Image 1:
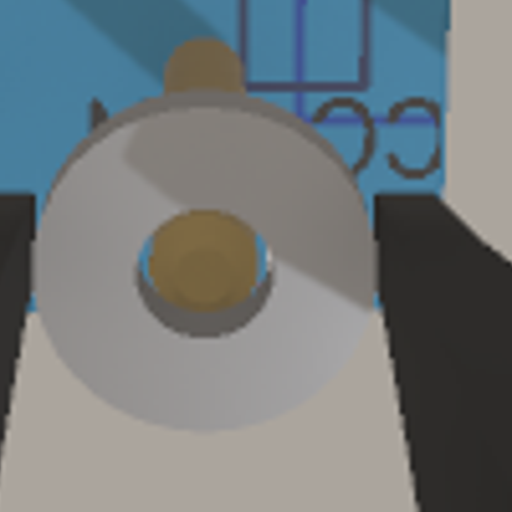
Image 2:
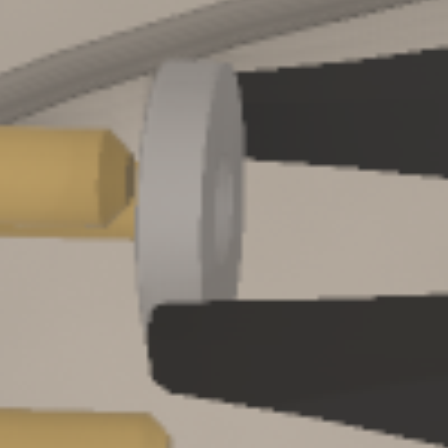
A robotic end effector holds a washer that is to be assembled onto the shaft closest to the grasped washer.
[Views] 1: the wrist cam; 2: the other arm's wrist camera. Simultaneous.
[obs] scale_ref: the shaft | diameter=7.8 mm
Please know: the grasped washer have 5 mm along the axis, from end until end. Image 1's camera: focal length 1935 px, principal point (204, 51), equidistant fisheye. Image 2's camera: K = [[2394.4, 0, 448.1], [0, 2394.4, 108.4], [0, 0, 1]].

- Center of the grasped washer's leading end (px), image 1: (204, 250)
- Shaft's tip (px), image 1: (203, 276)
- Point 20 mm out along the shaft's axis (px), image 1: (203, 390)
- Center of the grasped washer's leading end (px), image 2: (161, 205)
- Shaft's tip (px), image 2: (130, 178)
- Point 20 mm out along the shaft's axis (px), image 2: (386, 186)
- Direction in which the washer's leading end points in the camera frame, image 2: [-1.00, -0.03, 0.06]
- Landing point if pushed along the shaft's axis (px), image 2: (133, 205)
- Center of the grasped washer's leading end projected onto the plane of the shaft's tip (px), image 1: (204, 239)
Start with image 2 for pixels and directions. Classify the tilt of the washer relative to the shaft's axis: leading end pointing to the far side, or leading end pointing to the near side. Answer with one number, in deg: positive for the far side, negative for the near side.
0.0
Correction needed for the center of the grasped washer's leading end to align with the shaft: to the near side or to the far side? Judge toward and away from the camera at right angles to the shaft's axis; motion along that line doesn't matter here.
Near side
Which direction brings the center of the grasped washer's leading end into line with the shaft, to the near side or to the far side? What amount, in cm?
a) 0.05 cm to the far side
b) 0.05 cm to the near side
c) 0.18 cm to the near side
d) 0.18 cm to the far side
c
